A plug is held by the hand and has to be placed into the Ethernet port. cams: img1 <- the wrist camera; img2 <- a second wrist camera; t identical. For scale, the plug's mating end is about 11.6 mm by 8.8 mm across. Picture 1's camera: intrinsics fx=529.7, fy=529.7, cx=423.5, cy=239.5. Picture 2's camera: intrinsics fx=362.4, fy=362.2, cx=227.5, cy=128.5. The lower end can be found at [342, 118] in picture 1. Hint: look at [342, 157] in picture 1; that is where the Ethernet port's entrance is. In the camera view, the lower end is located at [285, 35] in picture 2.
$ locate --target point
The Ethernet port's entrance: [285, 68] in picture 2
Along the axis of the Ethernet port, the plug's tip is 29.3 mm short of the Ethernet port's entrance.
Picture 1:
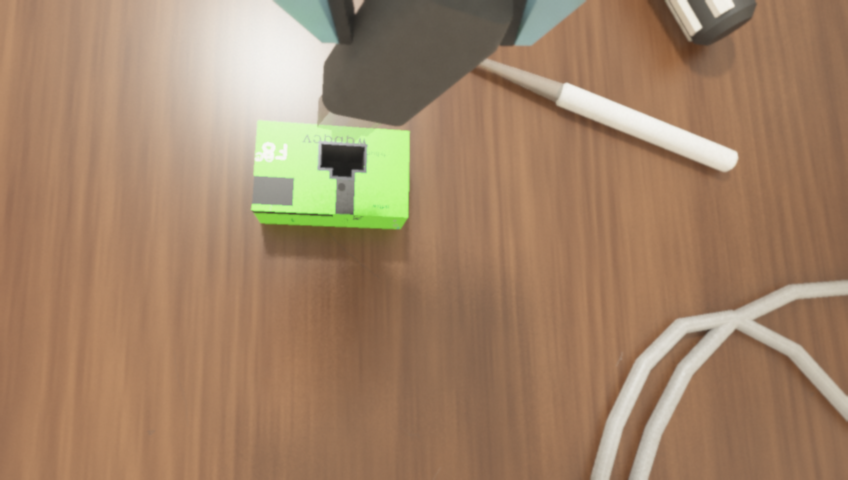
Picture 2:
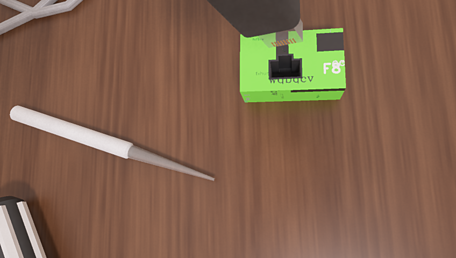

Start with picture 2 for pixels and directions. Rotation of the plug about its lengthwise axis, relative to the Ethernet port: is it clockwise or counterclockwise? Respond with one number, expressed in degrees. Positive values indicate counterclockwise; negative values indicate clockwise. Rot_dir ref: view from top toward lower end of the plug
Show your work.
Across its lower end, its midline runs from [268, 39] to [303, 32]
Matched to the Ethernet port, that would run from [268, 39] to [303, 32]
So it's rolled about 0°
Answer: 0
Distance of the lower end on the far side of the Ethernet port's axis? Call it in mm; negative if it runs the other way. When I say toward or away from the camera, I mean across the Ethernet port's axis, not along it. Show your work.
Picture 2: lower end at [285, 35], Ethernet port at [285, 68]
Picture 1: lower end at [342, 118], Ethernet port at [342, 157]
Let g be the gap along the axis, d the offset away from picture 2's camera, and s the offset to the right in picture 2
s ≈ 0.4 mm
In picture 2 it looks 10.7 mm out along the axis: 0.34 g + 0.94 d = 10.7
In picture 1 it looks 8.5 mm out along the axis: 0.32 g - 0.95 d - 0.01 s = 8.5
Solving: g = 29.1 mm, d = 0.9 mm
Answer: +0.9
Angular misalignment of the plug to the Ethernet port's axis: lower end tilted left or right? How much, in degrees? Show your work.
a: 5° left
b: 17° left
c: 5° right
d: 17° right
Lower end at [285, 35]
20 mm back along its center line: [263, 7]
If it were straight, that would be at [285, 4]
The difference has a component of 21.6 px left
At about 3.65 px/mm, that's 21.6 / 3.65 = 5.9 mm
Its top leans asin(5.9 / 20) = 17° that way, so its lower end points right
Answer: d
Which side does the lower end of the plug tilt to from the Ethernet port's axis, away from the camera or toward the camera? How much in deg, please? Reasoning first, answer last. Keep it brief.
Lower end at [285, 35]
20 mm back along its center line: [263, 7]
If it were straight, that would be at [285, 4]
The difference has a component of 0.6 px away from the camera
At about 3.33 px/mm, that's 0.6 / 3.33 = 0.2 mm
Its top leans asin(0.2 / 20) = 1° that way, so its lower end points toward the camera
Answer: toward, 1°
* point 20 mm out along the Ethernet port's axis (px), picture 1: [343, 130]
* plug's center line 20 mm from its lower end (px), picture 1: [375, 82]
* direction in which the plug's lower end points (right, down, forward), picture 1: [-0.45, 0.14, 0.88]
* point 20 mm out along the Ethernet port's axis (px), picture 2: [284, 49]
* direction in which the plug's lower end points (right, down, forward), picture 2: [0.45, 0.18, 0.88]
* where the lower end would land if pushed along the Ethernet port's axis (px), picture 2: [286, 66]
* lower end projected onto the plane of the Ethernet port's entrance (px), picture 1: [341, 159]
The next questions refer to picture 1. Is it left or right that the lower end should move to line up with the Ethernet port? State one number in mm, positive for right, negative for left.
+0.4
